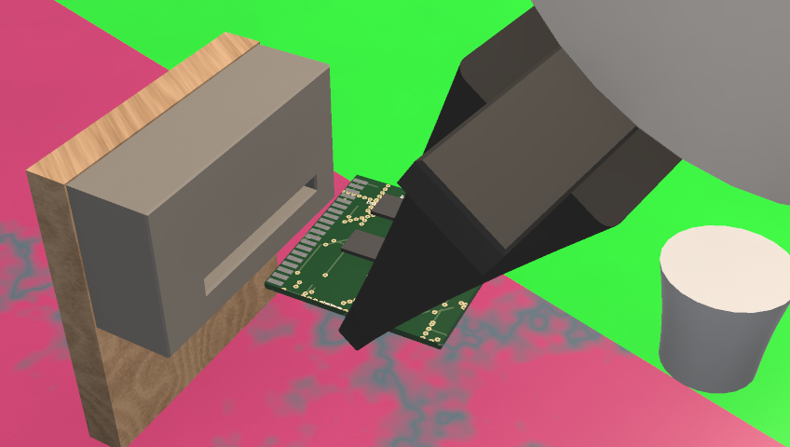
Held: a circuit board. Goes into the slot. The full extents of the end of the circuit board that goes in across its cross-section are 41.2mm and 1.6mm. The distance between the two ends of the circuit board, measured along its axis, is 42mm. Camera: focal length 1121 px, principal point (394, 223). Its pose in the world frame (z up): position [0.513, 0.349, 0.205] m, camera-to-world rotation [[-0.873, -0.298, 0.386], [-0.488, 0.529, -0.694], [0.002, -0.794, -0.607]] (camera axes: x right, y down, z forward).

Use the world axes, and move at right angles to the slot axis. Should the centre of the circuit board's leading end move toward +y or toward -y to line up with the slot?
+y
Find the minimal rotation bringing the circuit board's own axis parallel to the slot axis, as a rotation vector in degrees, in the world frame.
[0, 0, -2]
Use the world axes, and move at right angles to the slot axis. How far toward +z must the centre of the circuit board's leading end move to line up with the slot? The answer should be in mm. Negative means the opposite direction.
-1.7
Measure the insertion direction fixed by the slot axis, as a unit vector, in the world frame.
[1.00, 0.00, 0.00]
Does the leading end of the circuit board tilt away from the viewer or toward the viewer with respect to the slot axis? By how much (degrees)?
Toward, 1.6 degrees
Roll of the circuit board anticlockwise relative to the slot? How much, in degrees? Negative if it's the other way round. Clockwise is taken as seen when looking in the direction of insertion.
+3.3
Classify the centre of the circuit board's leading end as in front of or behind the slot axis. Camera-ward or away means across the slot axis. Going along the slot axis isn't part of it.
Behind
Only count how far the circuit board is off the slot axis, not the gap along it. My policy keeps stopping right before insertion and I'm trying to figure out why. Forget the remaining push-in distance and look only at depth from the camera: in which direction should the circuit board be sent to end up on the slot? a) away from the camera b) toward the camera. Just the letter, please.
b
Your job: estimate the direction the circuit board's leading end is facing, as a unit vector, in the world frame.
[1.00, 0.04, 0.00]
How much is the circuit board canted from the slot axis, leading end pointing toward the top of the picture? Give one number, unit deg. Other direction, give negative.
-1.5
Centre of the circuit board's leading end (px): (312, 228)
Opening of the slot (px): (264, 231)
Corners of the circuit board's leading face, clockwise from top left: (355, 174), (356, 180), (264, 287), (264, 281)
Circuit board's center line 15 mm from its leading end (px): (371, 247)
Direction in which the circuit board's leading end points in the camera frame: [-0.89, -0.28, 0.36]
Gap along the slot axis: 10.1 mm
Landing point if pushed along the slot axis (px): (275, 215)
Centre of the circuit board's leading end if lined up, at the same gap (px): (301, 245)
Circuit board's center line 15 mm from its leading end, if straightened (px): (370, 248)
